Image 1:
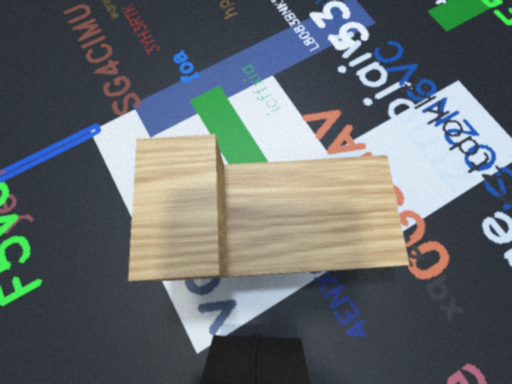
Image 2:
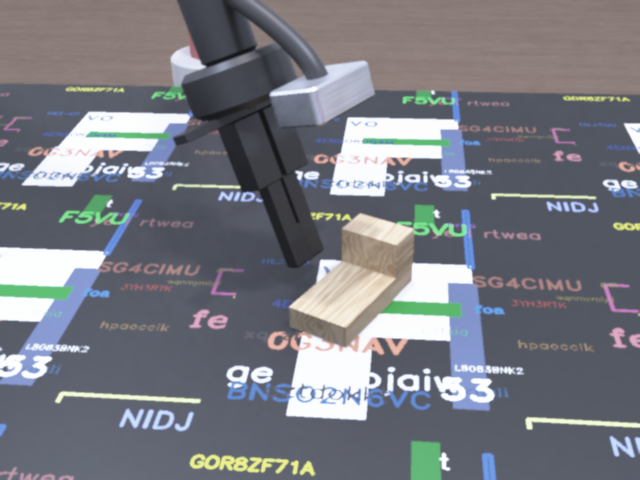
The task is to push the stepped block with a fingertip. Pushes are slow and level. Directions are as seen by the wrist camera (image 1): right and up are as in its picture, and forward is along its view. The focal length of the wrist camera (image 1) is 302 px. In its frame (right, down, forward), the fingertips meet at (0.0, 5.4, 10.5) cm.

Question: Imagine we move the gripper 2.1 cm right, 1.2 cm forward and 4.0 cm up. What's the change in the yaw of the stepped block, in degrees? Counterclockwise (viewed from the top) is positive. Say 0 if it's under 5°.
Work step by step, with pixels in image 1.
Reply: The push goes from (256, 347) to (309, 228).
In image 1, it goes mostly up.
The center of mass is at (252, 216).
The push's line passes right of the center of mass.
Pushing up, right of the center of mass, turns it counterclockwise.
Answer: 22

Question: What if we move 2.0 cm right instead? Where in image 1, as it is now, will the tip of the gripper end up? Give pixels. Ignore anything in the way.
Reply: (315, 347)

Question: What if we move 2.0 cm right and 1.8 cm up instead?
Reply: (314, 295)
